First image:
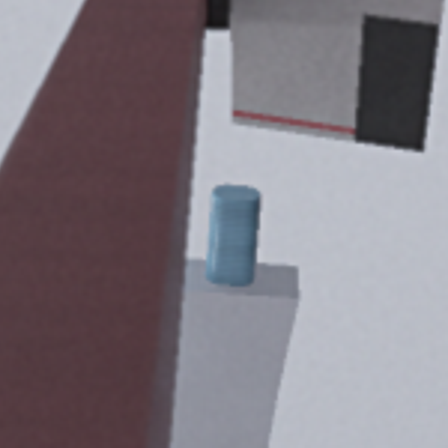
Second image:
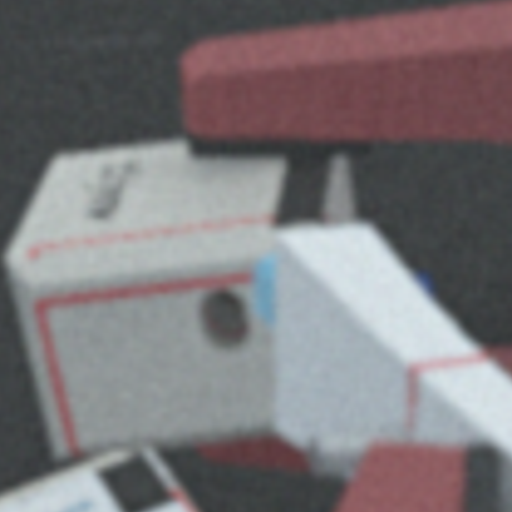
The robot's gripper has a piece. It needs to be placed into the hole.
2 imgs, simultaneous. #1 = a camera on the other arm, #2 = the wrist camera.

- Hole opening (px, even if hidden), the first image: (317,80)
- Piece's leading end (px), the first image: (236,192)
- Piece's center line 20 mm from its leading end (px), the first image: (224,348)
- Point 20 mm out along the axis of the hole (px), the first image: (312,197)
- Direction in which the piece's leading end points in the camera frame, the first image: [0.07, -0.97, -0.24]
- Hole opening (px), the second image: (224,320)
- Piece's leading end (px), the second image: (274,286)
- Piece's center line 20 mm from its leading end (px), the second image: (366,370)
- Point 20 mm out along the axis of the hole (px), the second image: (199,420)
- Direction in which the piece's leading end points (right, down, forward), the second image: [-0.41, -0.40, 0.82]
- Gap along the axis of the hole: 12.8 mm
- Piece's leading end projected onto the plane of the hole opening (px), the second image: (286,228)
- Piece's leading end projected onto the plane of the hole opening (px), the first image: (235,114)
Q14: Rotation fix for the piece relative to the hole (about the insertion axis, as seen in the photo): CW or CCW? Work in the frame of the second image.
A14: CCW
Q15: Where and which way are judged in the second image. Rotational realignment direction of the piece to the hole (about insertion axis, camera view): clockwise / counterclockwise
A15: counterclockwise
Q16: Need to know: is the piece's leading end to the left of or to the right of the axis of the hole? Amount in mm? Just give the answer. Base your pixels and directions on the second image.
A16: 3.5 mm right
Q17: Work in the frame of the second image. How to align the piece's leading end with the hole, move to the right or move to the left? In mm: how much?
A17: 3.5 mm left
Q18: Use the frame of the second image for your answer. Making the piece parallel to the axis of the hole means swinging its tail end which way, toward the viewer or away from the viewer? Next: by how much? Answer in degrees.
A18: 9° away
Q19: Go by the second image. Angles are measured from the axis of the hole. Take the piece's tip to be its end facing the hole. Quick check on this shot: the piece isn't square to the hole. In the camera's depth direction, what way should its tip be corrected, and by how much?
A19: Toward the camera, 9°
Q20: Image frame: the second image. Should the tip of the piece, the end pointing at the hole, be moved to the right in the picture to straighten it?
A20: Yes
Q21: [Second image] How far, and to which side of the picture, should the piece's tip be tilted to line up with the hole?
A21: 23° to the right
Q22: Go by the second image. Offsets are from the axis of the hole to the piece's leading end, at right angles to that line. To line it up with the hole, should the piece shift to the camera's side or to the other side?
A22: the other side
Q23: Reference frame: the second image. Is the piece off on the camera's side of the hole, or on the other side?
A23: the camera's side
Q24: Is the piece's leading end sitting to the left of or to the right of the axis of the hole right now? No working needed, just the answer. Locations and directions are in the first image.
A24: Left
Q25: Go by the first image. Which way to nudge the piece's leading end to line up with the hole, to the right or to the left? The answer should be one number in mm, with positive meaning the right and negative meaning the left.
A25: 8.8
